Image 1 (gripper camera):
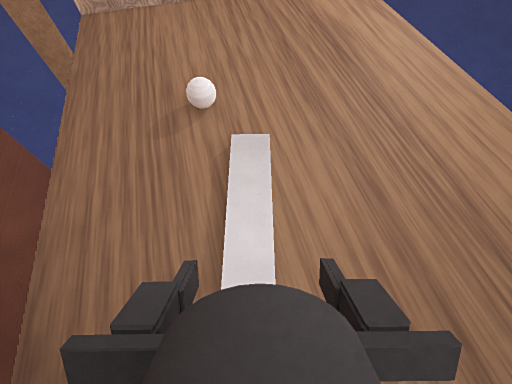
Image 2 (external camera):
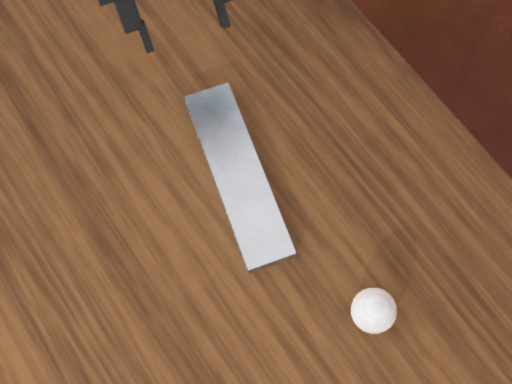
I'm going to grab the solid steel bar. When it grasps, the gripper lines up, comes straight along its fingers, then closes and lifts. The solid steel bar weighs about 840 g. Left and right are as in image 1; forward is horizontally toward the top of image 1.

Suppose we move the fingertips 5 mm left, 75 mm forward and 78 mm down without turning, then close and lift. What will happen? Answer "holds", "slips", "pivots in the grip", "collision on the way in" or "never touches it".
never touches it

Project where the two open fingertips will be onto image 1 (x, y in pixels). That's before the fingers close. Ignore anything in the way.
(220, 208) and (285, 207)
